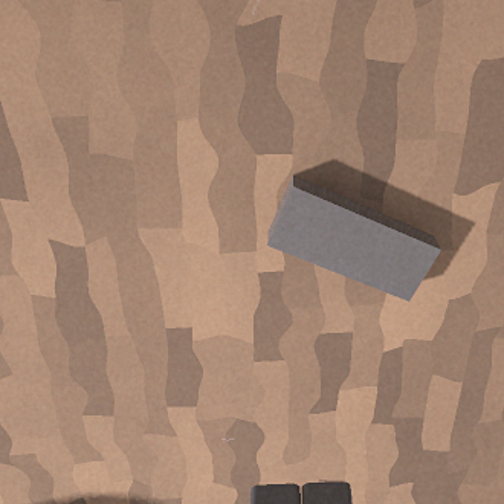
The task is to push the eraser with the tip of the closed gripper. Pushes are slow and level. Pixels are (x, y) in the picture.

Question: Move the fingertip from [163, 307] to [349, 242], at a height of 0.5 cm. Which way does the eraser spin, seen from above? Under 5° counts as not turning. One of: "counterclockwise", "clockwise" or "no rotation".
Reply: clockwise
